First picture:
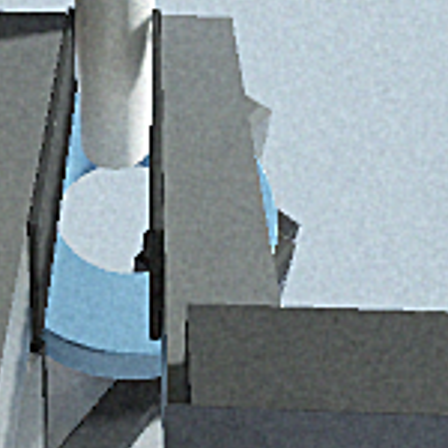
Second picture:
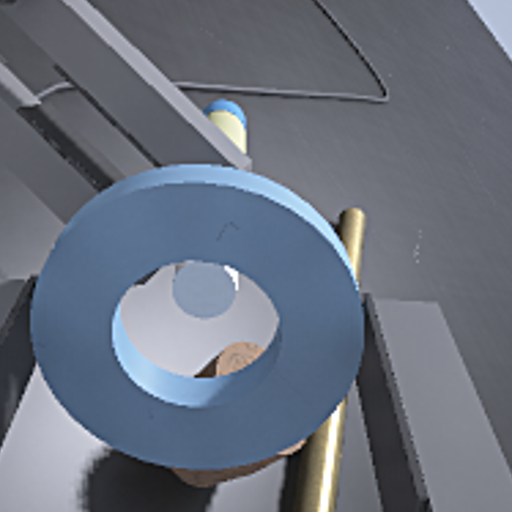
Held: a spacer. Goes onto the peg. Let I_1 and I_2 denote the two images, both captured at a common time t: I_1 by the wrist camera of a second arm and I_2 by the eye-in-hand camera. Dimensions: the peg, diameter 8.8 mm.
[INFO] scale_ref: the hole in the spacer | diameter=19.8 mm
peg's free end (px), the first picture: (115, 140)
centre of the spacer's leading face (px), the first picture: (128, 201)
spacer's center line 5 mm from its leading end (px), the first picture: (126, 223)
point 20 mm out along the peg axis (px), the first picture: (116, 235)
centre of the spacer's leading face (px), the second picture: (199, 310)
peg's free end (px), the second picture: (203, 289)
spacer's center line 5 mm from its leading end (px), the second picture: (197, 333)
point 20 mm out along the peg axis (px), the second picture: (195, 370)
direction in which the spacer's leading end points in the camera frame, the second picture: [0.03, -0.37, 0.93]
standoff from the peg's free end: 10 mm
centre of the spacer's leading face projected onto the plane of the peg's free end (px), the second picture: (203, 275)
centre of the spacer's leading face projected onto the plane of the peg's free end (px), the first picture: (128, 150)
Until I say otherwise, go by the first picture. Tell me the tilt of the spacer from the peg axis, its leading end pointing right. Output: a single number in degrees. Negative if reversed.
2
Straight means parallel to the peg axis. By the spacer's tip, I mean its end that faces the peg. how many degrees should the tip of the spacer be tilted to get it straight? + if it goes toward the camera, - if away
-2°
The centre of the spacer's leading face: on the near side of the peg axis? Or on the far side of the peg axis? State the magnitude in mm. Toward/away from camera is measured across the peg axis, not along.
2 mm to the near side
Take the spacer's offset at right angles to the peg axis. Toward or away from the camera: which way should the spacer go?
Away from the camera
